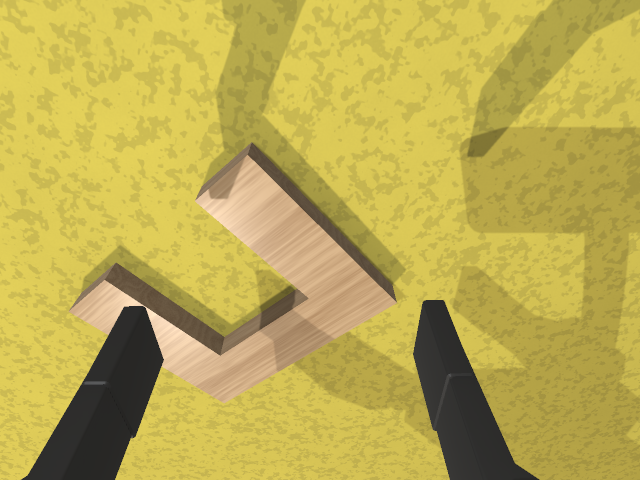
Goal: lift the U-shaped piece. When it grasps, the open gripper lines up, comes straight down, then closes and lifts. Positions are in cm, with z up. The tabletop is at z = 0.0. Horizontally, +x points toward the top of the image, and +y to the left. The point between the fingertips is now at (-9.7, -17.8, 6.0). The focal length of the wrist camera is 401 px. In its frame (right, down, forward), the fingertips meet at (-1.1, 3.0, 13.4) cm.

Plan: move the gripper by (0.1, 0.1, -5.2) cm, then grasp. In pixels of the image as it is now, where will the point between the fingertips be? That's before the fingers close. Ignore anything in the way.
(290, 240)

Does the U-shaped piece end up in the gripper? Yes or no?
Yes

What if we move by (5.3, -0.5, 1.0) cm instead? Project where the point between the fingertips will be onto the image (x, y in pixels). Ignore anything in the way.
(295, 206)

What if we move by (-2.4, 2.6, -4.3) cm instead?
(236, 297)

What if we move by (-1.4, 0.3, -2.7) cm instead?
(283, 305)

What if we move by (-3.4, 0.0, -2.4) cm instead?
(293, 344)

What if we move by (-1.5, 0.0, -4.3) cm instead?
(293, 281)
